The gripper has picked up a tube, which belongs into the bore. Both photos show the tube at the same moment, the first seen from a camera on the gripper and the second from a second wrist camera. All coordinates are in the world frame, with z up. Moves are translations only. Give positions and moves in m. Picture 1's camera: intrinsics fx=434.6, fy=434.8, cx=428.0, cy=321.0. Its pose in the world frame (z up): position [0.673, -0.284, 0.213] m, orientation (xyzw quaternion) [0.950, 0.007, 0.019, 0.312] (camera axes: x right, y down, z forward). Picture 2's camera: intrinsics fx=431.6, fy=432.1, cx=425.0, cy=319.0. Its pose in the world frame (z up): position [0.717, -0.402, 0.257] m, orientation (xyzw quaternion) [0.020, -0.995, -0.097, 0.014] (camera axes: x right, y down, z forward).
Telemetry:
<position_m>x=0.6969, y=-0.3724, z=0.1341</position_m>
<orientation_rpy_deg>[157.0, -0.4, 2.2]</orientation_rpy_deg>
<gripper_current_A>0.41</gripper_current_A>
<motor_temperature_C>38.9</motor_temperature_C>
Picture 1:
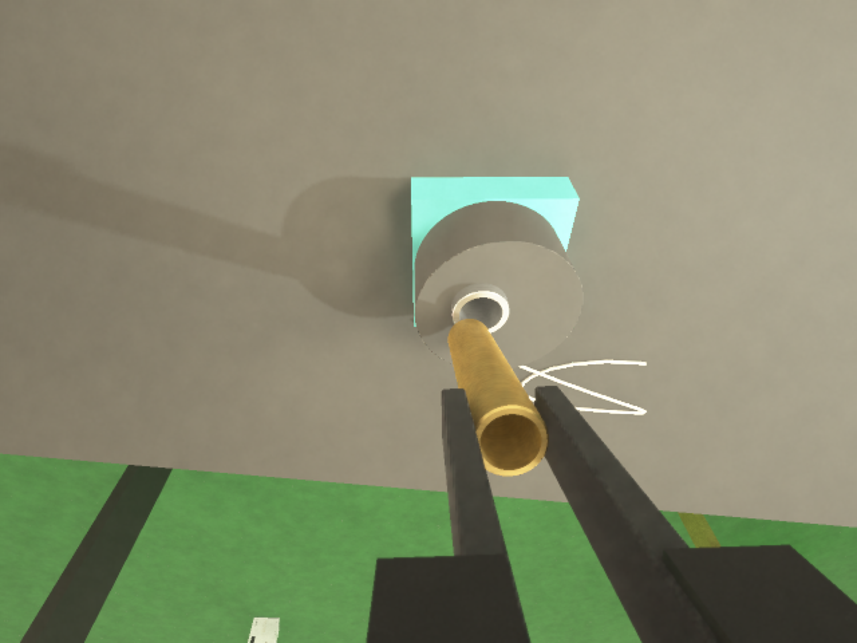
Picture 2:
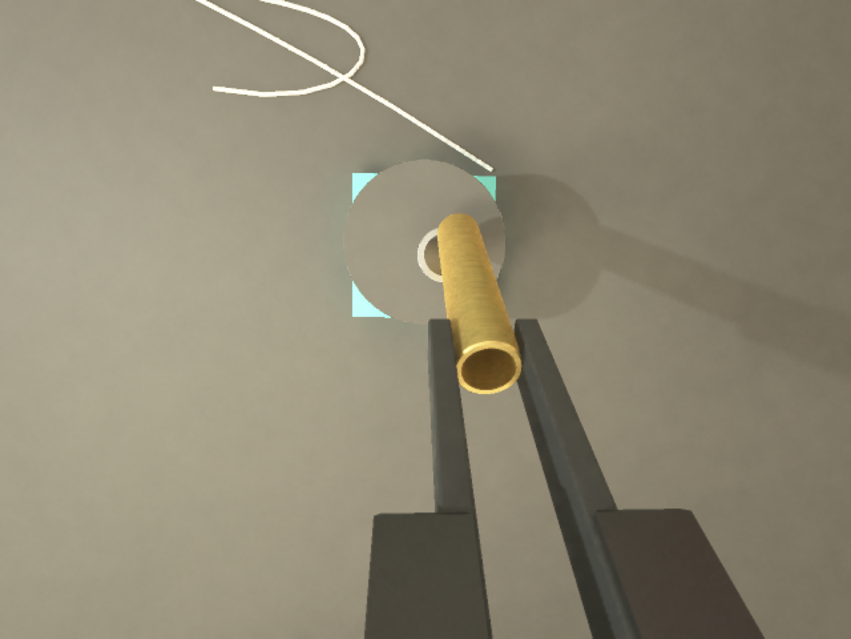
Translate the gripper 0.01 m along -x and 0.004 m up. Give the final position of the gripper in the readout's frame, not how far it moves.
x=0.6869, y=-0.3724, z=0.1381

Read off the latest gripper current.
0.41 A
